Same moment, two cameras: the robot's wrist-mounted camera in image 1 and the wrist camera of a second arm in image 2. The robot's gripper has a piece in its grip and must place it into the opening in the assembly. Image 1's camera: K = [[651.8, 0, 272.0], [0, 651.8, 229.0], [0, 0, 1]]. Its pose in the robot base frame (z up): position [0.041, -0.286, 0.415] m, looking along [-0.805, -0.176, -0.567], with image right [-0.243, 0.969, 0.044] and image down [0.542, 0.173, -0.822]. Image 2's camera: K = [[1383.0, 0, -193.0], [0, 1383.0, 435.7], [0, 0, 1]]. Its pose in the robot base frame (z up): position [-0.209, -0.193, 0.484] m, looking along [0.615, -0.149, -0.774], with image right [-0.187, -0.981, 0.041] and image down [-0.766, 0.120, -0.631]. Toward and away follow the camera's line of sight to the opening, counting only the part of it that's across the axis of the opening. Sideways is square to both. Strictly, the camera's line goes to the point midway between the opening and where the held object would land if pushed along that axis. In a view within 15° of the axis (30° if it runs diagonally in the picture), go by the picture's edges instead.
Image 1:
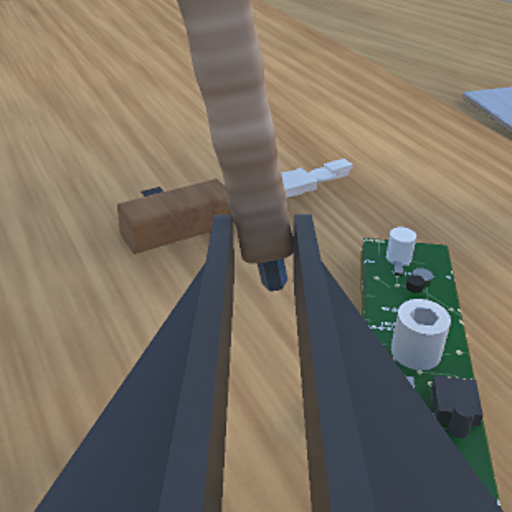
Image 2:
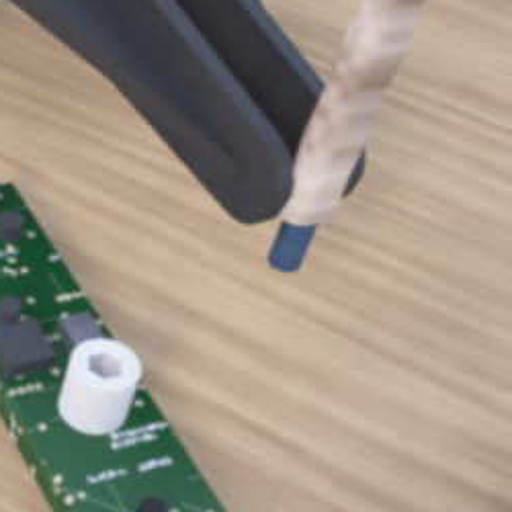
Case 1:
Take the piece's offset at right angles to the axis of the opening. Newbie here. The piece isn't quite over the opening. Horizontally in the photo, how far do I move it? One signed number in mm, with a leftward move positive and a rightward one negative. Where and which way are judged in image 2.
+20.8 mm

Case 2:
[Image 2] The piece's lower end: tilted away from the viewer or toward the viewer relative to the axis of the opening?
Toward

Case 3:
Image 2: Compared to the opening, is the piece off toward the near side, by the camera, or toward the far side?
Toward the far side, 25.6 mm.

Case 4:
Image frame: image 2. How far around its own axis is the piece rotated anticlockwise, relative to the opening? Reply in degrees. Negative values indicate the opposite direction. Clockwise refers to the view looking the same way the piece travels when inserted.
11.5

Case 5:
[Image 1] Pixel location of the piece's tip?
(275, 282)

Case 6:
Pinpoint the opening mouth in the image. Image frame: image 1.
(424, 316)

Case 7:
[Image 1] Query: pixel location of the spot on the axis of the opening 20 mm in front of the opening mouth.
(441, 241)

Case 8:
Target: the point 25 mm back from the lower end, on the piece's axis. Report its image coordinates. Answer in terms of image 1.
(255, 191)

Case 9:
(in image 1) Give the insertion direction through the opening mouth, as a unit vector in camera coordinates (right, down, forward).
[-0.04, 0.82, 0.57]

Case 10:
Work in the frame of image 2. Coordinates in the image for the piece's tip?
(282, 265)

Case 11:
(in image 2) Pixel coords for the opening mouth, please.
(105, 364)

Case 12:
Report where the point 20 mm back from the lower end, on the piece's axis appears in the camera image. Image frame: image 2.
(327, 155)

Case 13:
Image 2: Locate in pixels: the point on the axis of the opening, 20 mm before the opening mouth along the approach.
(133, 275)

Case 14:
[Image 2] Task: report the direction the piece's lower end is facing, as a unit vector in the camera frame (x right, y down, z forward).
[-0.15, 0.78, 0.61]

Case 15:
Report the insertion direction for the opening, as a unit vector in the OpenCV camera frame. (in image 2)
[-0.04, 0.63, 0.77]

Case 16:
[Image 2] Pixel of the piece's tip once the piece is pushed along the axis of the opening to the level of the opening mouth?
(265, 303)

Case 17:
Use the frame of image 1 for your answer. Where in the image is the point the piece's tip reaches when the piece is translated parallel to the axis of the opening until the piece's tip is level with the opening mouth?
(273, 315)
